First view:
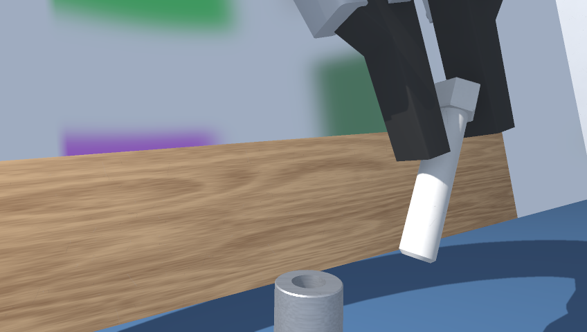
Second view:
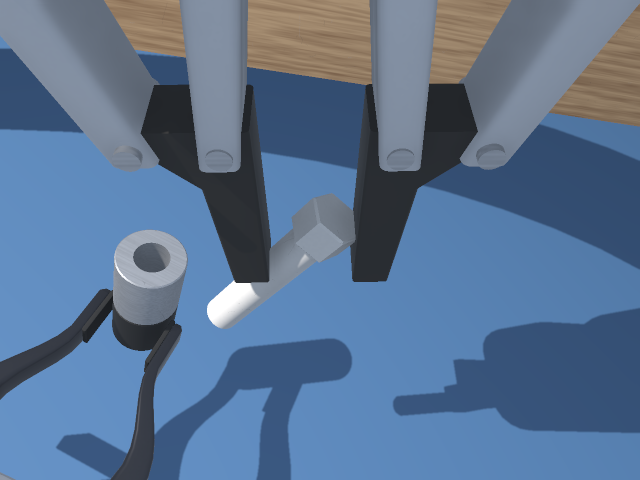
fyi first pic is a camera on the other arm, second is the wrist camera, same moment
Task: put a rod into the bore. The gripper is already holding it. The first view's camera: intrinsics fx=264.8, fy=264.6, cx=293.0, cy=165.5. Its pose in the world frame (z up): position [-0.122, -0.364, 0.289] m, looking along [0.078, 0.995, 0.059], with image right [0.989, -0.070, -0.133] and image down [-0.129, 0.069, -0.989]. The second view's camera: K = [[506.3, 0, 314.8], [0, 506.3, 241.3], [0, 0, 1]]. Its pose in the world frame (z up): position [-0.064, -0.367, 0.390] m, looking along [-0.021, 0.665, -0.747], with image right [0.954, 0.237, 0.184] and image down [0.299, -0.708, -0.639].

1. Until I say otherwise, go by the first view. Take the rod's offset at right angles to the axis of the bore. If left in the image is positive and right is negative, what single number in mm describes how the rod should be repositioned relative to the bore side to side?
+31.4 mm
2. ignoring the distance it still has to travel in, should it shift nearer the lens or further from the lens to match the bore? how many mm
further from the lens, 7.5 mm
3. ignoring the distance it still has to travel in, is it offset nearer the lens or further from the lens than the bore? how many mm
nearer the lens, 7.5 mm
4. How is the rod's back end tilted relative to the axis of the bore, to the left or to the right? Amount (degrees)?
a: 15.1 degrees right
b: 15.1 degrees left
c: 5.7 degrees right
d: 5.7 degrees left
a
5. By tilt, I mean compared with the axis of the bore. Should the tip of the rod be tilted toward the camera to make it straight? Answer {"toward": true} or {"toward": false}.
{"toward": false}
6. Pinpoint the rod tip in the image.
(415, 258)
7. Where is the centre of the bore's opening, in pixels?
(308, 281)
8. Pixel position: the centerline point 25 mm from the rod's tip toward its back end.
(435, 173)
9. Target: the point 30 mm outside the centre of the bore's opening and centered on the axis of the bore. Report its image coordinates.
(309, 190)
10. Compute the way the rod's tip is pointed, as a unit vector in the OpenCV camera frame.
[-0.31, 0.94, -0.17]
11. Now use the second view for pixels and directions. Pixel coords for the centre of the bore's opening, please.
(152, 257)
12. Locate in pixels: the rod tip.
(220, 314)
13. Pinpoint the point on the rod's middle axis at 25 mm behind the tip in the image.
(268, 274)
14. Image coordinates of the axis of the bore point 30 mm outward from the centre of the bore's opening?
(160, 197)
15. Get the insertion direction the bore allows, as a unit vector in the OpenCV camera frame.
[-0.32, 0.57, 0.76]
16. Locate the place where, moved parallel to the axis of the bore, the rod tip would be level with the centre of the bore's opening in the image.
(213, 333)
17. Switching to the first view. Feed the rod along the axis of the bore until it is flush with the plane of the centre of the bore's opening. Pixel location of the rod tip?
(416, 303)
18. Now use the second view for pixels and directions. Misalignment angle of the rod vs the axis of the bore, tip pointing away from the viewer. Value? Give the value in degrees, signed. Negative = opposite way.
-2.0
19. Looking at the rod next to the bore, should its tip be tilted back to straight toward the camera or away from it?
Its tip should be tilted back away from the camera.
